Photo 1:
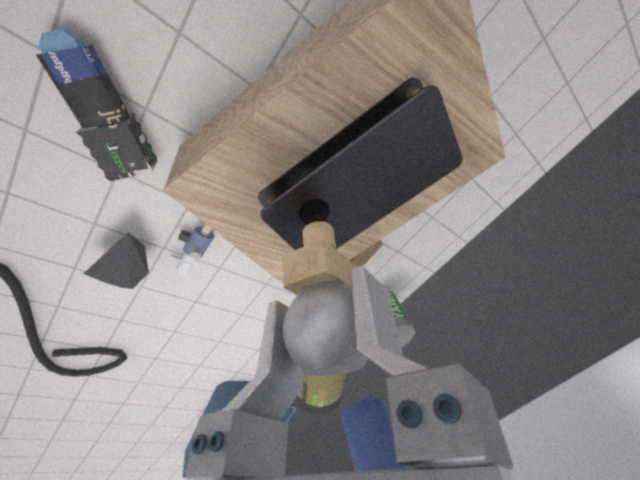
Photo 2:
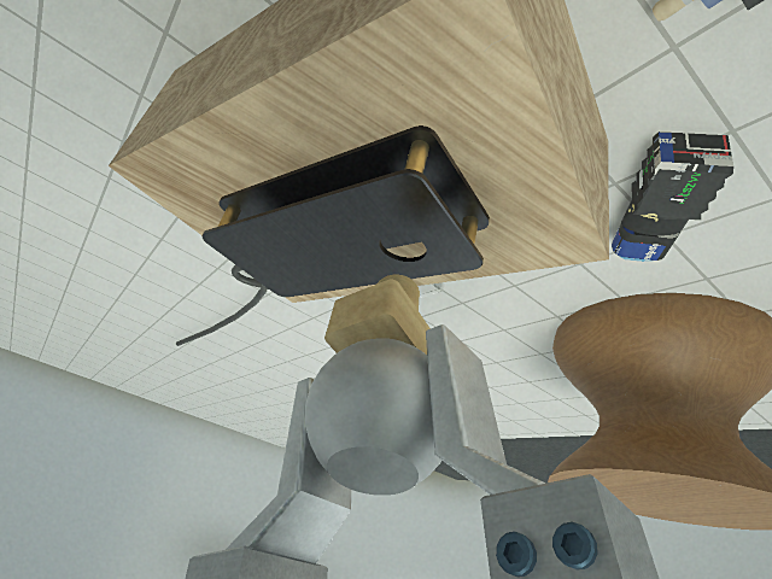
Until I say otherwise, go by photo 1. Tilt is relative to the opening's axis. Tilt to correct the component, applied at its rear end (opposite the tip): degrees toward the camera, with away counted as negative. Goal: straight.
18°
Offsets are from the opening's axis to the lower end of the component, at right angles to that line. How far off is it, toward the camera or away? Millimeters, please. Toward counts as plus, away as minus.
+0.9 mm
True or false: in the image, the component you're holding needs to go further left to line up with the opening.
False
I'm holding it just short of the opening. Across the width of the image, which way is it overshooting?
To the left.
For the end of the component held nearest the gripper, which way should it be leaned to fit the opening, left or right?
right
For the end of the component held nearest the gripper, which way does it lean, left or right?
left
